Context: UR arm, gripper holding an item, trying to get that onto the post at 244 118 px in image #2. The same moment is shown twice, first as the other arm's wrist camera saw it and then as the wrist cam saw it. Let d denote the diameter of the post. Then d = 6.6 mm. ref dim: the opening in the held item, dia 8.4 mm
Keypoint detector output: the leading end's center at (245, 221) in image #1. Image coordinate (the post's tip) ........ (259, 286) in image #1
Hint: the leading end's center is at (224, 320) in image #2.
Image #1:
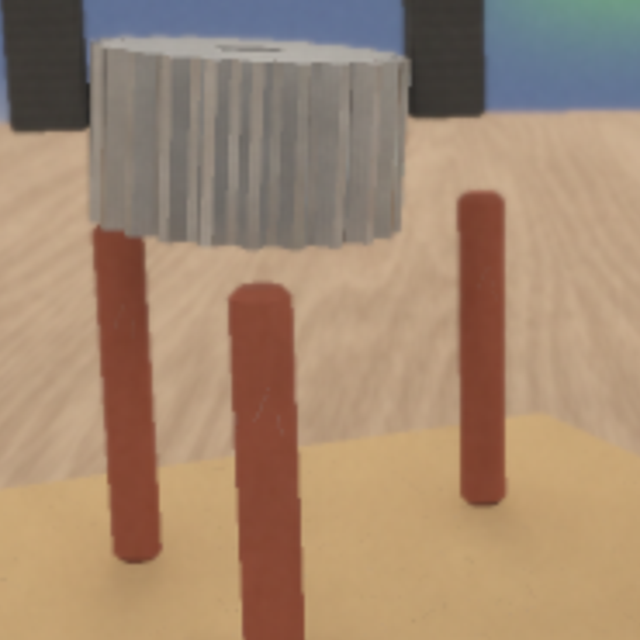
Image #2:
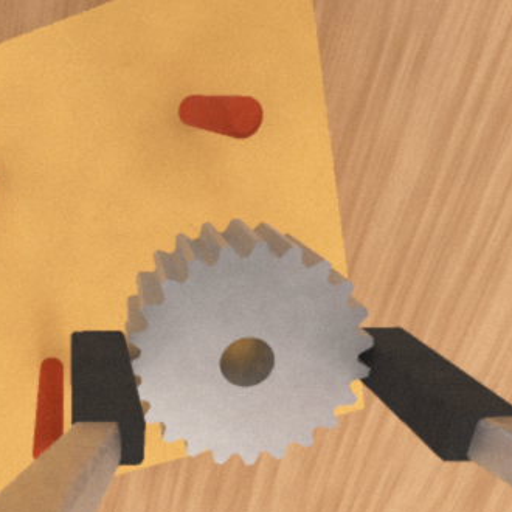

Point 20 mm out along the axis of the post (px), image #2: (285, 123)
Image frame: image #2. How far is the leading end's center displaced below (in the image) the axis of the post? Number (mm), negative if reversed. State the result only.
+34.9
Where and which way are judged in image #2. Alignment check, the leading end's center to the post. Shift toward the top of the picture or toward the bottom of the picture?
Up
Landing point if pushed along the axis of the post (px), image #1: (245, 234)
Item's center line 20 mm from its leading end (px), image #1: (250, 52)
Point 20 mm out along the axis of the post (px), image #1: (251, 85)
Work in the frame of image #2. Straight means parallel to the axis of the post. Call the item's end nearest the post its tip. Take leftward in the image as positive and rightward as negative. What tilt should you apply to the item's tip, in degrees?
4°
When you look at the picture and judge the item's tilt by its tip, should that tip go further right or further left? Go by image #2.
The tip should go further left.
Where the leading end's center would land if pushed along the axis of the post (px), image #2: (222, 317)
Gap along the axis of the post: 1.6 mm
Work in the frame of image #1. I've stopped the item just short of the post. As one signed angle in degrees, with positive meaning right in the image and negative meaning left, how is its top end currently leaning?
4°
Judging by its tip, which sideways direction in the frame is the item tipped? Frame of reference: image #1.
Left
